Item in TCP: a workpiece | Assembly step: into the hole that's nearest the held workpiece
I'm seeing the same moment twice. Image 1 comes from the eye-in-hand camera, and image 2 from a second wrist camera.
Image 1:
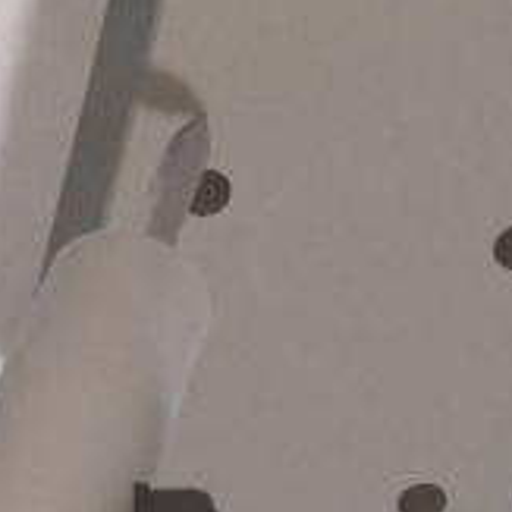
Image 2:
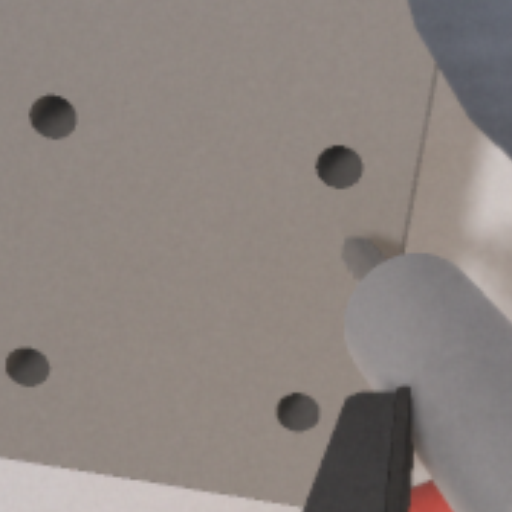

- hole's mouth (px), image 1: [204, 192]
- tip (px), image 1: [204, 113]
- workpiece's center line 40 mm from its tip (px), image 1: [73, 429]
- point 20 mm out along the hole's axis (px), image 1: [231, 317]
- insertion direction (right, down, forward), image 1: [-0.02, -0.46, 0.89]
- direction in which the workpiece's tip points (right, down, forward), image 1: [0.30, -0.56, 0.77]
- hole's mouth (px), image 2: [339, 167]
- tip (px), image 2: [346, 239]
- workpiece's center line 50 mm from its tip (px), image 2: [499, 429]
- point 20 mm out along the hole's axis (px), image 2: [319, 257]
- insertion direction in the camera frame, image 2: [0.02, -0.36, 0.93]
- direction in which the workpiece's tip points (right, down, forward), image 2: [-0.30, -0.20, 0.93]
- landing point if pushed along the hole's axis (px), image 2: [347, 237]
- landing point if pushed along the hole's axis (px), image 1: [203, 111]

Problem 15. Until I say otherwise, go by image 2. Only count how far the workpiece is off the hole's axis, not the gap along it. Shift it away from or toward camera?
Toward

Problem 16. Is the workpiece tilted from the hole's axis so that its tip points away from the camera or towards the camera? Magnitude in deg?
away, 13°

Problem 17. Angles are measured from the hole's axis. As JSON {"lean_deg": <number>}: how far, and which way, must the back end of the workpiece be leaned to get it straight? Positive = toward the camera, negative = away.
{"lean_deg": -13}

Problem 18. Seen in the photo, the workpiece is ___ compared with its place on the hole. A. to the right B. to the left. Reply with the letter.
A

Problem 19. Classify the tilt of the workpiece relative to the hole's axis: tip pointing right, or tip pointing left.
left

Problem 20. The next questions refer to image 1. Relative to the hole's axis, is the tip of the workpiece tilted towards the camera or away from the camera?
towards
